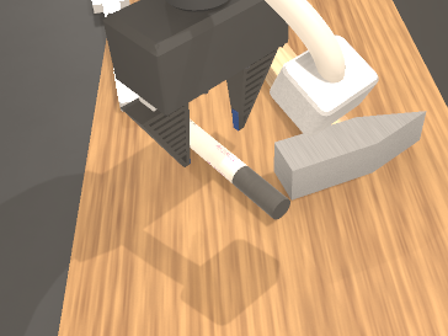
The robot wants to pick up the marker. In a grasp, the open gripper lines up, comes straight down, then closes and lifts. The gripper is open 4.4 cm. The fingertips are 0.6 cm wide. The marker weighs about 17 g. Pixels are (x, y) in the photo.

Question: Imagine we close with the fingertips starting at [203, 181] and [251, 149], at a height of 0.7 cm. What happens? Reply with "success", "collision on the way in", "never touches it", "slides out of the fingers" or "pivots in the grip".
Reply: success
